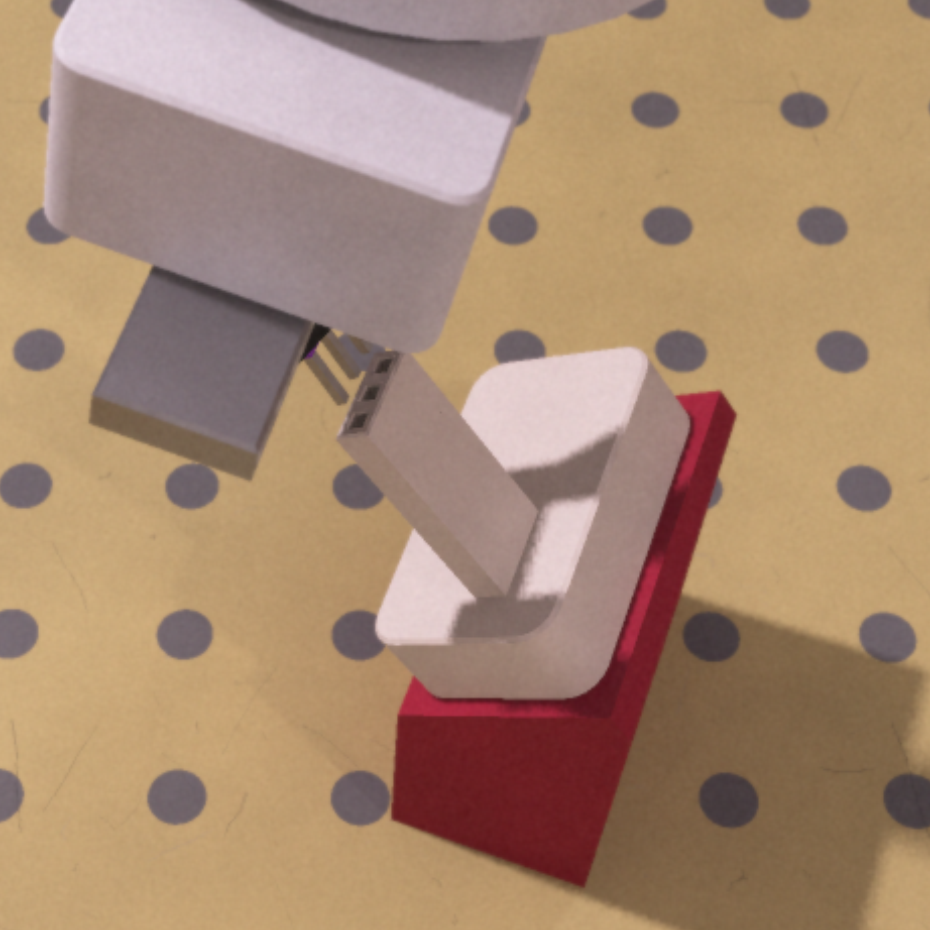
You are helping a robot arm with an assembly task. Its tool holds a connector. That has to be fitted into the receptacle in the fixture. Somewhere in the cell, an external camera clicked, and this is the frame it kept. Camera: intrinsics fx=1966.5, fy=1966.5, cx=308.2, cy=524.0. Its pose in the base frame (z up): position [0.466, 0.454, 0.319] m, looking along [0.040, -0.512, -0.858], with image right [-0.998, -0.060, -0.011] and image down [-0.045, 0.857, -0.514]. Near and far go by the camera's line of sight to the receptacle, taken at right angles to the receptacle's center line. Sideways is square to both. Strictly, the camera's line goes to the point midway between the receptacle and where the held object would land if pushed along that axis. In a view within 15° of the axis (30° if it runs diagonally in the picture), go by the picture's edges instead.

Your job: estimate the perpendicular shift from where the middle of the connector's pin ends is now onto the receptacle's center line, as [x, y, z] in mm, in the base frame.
[0.0, 0.0, 0.0]
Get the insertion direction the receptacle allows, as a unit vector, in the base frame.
[-0.56, 0.18, -0.81]
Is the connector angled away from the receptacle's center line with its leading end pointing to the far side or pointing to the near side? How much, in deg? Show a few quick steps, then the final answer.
If it were straight, the connector would be seen about 57° from end-on
It's seen about 59° from end-on
Its tail end leans 59 - 57 = 2° to the far side, so its leading end points to the near side
So: 2° to the near side
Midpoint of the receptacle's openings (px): (369, 391)
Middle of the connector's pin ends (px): (355, 375)
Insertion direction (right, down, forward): [0.55, 0.59, 0.58]
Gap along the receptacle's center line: 3.8 mm
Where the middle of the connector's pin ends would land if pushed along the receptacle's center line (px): (369, 392)
